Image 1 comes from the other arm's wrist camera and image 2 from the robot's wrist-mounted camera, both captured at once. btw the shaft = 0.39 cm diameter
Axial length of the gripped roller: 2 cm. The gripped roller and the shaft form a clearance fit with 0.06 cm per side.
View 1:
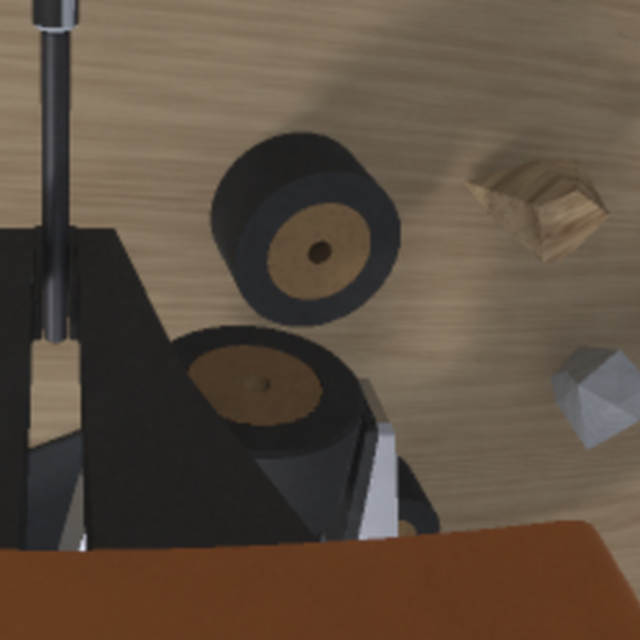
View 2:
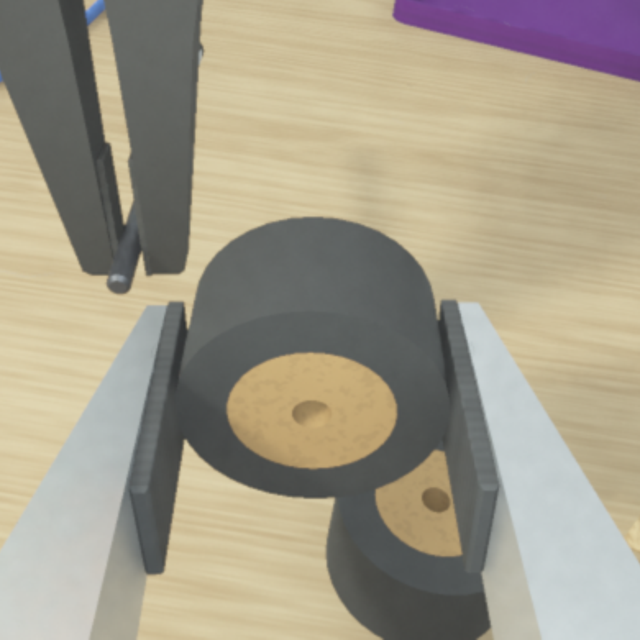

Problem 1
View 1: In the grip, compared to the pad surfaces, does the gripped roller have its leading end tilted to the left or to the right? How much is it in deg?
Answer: Right, 1 degree
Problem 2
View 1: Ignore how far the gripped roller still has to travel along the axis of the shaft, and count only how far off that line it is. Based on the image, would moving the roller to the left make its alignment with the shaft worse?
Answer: No
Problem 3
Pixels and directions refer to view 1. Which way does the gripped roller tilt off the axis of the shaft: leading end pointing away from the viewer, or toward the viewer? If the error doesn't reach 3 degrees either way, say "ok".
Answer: ok
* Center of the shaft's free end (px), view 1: [55, 338]
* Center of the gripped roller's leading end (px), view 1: [254, 382]
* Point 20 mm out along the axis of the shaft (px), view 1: [55, 444]
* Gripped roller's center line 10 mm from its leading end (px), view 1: [246, 433]
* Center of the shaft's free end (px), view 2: [117, 287]
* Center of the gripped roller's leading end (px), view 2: [314, 310]
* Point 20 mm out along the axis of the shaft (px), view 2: [89, 381]
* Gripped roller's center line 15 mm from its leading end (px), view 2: [312, 387]
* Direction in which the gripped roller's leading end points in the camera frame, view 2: [0.02, -0.59, 0.81]
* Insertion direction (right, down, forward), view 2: [0.01, -0.57, 0.82]
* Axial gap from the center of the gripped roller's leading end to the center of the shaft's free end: 7.5 mm
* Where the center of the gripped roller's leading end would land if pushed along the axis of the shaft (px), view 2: [314, 278]
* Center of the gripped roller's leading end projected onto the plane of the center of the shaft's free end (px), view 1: [259, 341]
